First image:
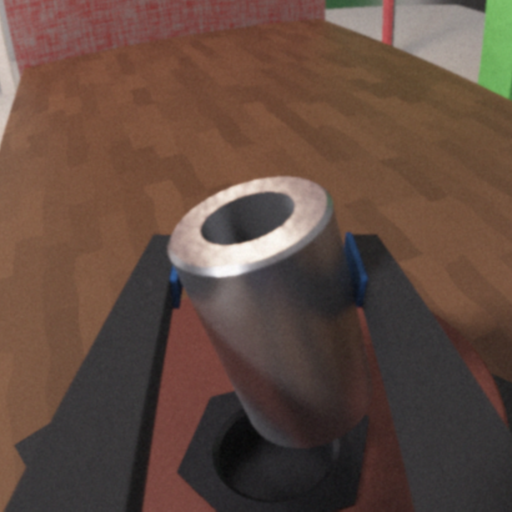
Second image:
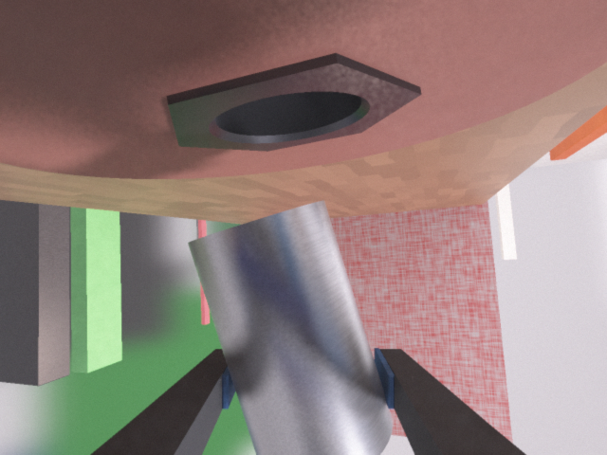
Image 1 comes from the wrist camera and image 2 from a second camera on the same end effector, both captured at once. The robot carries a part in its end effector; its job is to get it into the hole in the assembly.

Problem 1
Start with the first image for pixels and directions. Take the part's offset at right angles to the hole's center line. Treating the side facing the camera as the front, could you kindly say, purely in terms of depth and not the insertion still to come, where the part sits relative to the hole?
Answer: Behind it

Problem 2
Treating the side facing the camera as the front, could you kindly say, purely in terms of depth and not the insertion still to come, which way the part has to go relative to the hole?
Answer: Toward the front

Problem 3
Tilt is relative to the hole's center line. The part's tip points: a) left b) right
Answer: b

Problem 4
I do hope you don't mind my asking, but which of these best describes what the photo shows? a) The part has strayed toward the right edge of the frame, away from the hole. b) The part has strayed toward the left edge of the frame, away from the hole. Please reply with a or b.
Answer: a

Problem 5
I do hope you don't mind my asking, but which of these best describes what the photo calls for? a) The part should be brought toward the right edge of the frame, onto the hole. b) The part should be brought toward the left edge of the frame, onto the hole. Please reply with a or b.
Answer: b

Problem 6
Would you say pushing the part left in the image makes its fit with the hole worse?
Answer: No
